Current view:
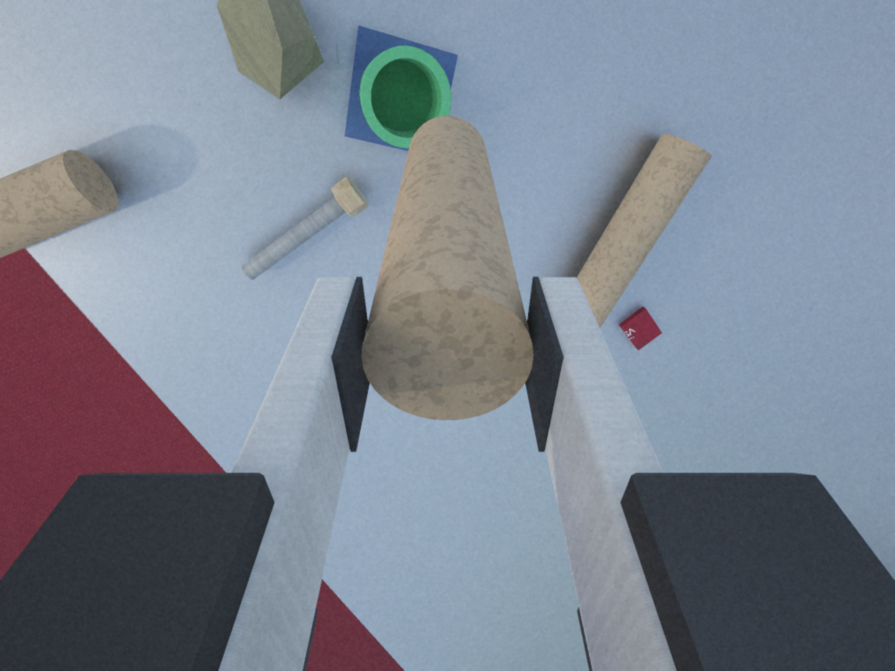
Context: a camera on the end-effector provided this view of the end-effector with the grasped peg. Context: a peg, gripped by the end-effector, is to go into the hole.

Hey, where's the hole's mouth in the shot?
(406, 99)
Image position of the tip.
(447, 158)
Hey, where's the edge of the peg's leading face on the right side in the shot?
(486, 158)
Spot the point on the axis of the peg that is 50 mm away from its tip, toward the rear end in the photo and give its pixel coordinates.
(447, 208)
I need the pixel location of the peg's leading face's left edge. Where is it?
(408, 157)
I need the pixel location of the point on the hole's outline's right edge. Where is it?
(441, 99)
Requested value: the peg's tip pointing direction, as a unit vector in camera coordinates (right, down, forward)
[0.00, -0.61, 0.80]
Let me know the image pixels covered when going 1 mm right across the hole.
2.3
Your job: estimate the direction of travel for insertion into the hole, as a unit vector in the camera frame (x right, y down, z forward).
[-0.18, -0.49, 0.86]
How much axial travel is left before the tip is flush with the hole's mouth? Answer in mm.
Unclear from nearly end-on: about 40 to 64 mm. A look from the side would help.
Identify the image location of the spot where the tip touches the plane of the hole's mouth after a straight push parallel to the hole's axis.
(431, 143)
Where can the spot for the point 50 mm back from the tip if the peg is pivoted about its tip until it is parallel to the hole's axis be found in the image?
(478, 184)
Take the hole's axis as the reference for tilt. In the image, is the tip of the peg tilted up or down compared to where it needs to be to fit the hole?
up
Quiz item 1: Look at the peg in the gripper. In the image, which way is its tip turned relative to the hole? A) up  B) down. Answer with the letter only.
A
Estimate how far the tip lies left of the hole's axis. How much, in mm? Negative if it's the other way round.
-10
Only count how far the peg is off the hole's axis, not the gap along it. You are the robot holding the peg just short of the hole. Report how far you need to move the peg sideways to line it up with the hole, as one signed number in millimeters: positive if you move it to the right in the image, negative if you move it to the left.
-10 mm
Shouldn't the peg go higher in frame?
Yes
